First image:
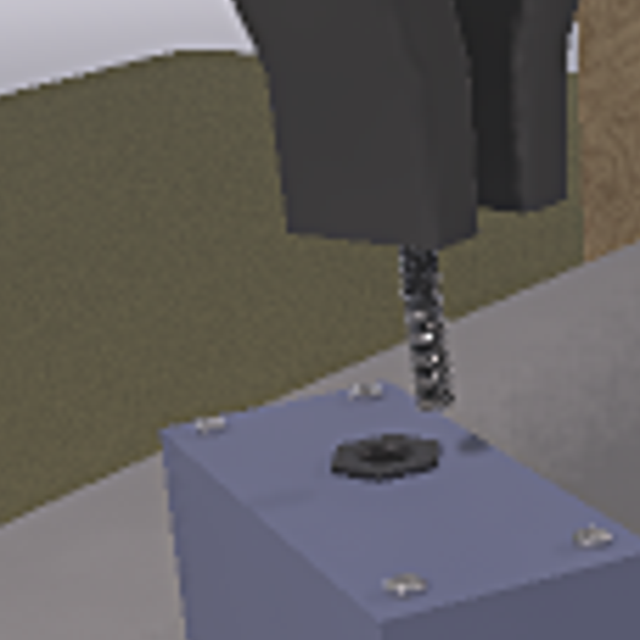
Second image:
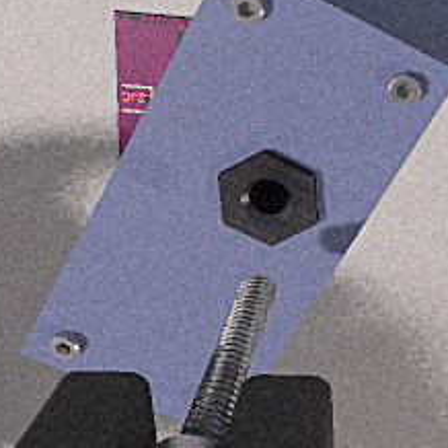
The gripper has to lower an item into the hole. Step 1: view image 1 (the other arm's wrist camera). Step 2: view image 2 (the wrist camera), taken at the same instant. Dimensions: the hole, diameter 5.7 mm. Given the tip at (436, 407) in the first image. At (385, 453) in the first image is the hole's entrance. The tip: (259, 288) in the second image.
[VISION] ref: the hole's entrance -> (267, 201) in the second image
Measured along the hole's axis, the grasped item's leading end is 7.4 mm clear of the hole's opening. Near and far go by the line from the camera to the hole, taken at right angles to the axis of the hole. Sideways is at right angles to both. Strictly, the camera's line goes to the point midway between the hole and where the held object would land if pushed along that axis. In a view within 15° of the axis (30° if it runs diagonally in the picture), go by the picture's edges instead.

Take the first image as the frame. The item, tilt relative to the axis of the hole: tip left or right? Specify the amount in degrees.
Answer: 3.0° right

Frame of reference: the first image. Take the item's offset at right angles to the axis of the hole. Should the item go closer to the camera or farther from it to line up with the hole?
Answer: Farther

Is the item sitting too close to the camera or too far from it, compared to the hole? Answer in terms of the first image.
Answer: Too close

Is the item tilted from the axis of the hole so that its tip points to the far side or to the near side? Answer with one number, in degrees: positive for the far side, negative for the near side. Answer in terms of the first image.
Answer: -2.4

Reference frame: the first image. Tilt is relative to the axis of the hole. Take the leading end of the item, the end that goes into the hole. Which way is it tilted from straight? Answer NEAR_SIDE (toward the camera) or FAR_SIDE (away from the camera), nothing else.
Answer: NEAR_SIDE

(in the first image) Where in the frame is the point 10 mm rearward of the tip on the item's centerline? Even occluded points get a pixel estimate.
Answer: (426, 328)

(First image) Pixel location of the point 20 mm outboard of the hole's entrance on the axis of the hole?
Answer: (374, 301)

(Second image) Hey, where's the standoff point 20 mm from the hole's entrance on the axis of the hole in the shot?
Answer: (227, 306)

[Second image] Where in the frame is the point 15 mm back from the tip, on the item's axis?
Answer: (227, 373)

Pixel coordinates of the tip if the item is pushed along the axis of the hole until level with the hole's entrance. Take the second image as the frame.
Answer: (271, 251)

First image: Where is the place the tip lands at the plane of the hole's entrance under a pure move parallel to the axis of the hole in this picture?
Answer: (440, 463)

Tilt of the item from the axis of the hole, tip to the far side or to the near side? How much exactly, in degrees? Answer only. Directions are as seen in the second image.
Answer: 3.7° to the far side

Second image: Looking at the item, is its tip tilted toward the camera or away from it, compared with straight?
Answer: away
